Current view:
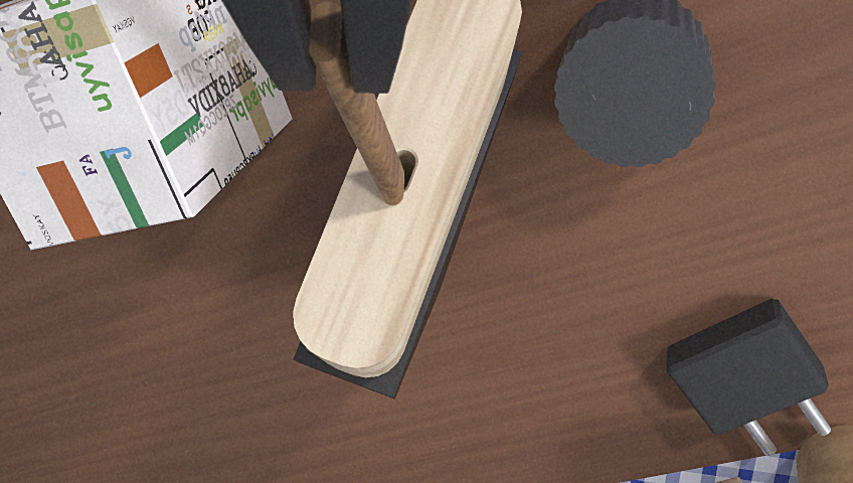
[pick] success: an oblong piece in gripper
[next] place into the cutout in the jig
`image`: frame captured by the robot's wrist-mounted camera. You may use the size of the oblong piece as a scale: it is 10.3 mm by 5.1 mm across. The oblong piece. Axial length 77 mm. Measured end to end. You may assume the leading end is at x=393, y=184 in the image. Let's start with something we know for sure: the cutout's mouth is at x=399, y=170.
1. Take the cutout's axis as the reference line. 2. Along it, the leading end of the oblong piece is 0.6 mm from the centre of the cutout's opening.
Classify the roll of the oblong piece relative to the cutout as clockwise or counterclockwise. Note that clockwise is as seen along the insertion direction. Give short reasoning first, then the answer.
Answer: Across its leading end, its midline runs from x=382, y=184 to x=404, y=184
Matched to the cutout, that would run from x=383, y=181 to x=403, y=188
So it's rolled about 19° counterclockwise
Final answer: counterclockwise
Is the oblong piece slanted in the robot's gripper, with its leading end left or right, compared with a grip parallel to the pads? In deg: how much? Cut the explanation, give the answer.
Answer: right, 7 degrees
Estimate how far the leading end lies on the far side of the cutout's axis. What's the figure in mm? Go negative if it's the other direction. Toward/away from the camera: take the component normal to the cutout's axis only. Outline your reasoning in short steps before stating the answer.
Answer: Leading end at x=393, y=184, cutout at x=399, y=170
Gap along the axis ≈ 0.6 mm
Pushed straight in, it lands at x=393, y=185
Its miss has a component of 14.3 px to the near side
Scale that way ≈ 4.03 px/mm
Offset = 14.3 / 4.03 = 3.5 mm
Final answer: -3.5
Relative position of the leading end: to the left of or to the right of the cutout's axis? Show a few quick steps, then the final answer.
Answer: Leading end at x=393, y=184, cutout at x=399, y=170
Gap along the axis ≈ 0.6 mm
Pushed straight in, it lands at x=393, y=185
Its miss has a component of 7.4 px left
Scale that way ≈ 4.18 px/mm
Offset = 7.4 / 4.18 = 1.8 mm
Final answer: left
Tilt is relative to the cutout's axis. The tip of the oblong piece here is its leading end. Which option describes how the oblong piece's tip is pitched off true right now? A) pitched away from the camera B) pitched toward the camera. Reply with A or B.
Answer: B
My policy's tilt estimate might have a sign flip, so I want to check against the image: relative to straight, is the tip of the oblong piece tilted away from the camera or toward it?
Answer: The tip is tilted toward the camera.
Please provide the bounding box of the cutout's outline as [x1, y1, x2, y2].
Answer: [384, 149, 415, 192]
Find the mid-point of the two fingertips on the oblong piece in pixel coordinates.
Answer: x=335, y=67
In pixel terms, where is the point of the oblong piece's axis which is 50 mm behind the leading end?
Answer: x=356, y=101
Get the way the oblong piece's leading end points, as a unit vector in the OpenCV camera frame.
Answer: [0.10, 0.25, 0.96]
